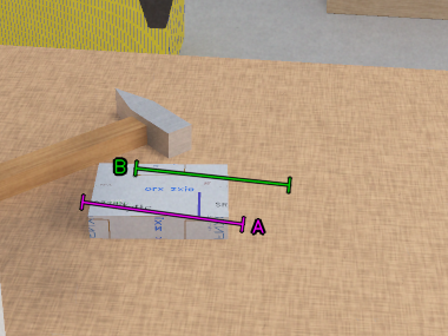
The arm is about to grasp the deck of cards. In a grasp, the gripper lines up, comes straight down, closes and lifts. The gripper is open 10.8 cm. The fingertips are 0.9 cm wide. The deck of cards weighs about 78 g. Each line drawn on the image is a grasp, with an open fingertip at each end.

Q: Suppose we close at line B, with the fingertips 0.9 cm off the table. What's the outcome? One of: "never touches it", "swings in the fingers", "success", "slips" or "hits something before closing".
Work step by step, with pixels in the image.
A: Open fingertips: (135, 168) and (289, 185)
Way in: clear.
The fingers overlap it by 0.9 cm from their tips.
They meet a corner or a slope.
That's too steep for friction to hold.
Answer: slips
